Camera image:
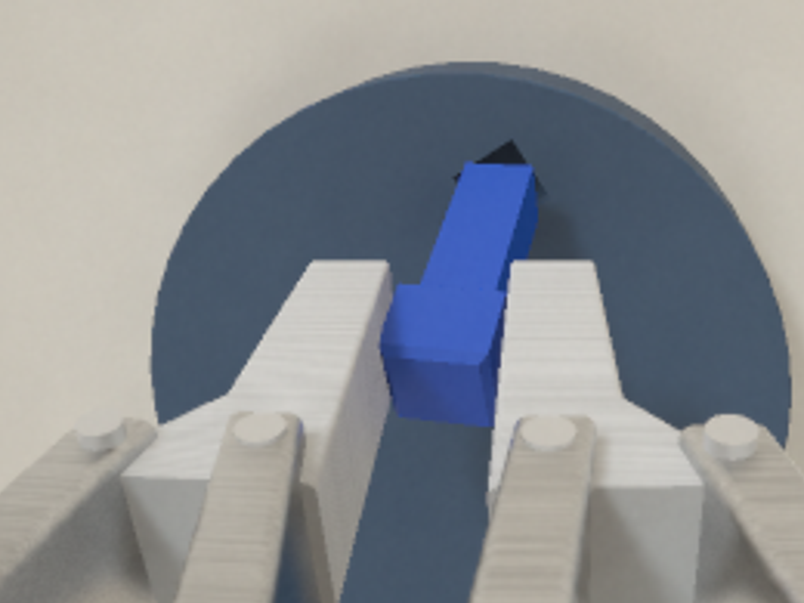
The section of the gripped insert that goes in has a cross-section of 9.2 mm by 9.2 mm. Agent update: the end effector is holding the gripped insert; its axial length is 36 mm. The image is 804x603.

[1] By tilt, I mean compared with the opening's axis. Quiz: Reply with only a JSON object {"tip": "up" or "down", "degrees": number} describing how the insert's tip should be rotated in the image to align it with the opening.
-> {"tip": "down", "degrees": 28.5}
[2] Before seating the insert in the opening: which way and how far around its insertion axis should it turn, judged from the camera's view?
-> counterclockwise 32.5°
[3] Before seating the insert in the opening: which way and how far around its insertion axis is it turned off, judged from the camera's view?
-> clockwise 32.5°
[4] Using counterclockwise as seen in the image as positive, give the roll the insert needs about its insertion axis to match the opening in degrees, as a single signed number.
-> 32.5
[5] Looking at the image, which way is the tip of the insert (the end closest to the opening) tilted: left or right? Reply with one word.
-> right
